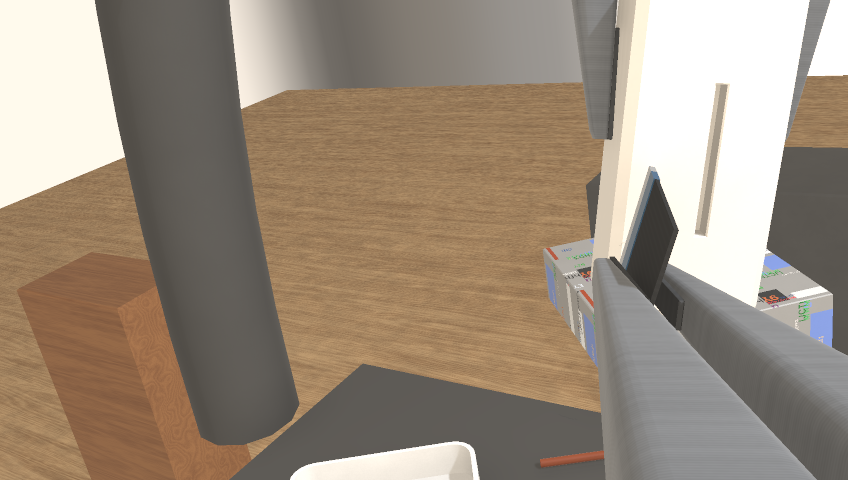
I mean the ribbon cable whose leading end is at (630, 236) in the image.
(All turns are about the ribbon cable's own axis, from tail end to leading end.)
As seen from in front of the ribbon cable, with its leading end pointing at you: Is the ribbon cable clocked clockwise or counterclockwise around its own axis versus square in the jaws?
counterclockwise

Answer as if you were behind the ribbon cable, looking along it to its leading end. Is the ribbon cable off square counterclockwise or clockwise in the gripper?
clockwise

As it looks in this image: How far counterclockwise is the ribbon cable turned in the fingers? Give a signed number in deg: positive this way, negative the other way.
-10

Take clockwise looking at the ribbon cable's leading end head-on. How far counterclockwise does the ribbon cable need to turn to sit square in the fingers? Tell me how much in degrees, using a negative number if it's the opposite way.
-10
